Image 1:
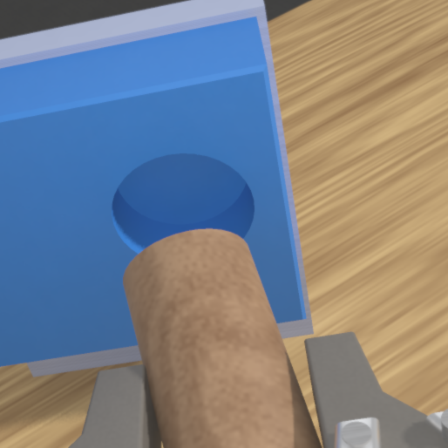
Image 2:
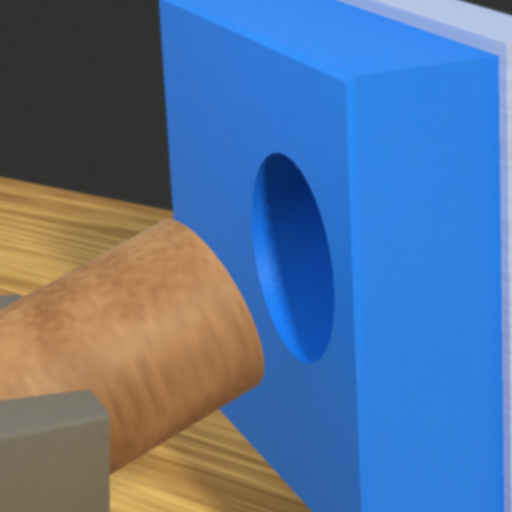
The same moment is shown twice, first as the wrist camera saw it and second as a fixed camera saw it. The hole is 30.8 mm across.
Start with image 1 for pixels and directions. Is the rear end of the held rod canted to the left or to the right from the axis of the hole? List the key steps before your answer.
Tip at (186, 269)
30 mm back along its center line: (227, 400)
If it were straight, that would be at (192, 383)
The difference has a component of 35.0 px to the right
At about 5.5 px/mm, that's 35.0 / 5.5 = 6.4 mm
Its rear end leans asin(6.4 / 30) = 12° that way, so its tip points to the left
Answer: right
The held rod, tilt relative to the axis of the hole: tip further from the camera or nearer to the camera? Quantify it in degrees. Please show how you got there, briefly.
If it were straight, the held rod would be seen about 43° from end-on
It's seen about 58° from end-on
Its rear end leans 58 - 43 = 15° further from the camera, so its tip points nearer to the camera
Answer: nearer, 15 deg
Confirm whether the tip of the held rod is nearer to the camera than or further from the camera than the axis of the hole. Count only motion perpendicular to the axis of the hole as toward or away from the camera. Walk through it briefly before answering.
Image 1: tip at (186, 269), hole at (183, 212)
Image 2: tip at (208, 303), hole at (290, 257)
Let g be the gap along the axis, d the offset away from image 1's camera, and s the offset to the right in image 1
s ≈ 0.3 mm
In image 1 it looks 11.8 mm out along the axis: 0.62 g + 0.78 d = 11.8
In image 2 it looks 12.8 mm out along the axis: 0.94 g + 0.17 d - 0.3 s = 12.8
Solving: g = 12.8 mm, d = 4.9 mm
Answer: further
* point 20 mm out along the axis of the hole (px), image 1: (185, 276)
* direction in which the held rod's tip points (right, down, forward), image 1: [-0.23, -0.77, 0.59]
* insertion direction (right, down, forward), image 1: [-0.01, -0.63, 0.78]
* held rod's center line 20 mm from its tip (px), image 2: (90, 371)
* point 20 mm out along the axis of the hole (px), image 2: (159, 280)
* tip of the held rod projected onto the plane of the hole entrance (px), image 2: (290, 288)
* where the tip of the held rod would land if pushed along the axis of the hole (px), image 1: (185, 230)
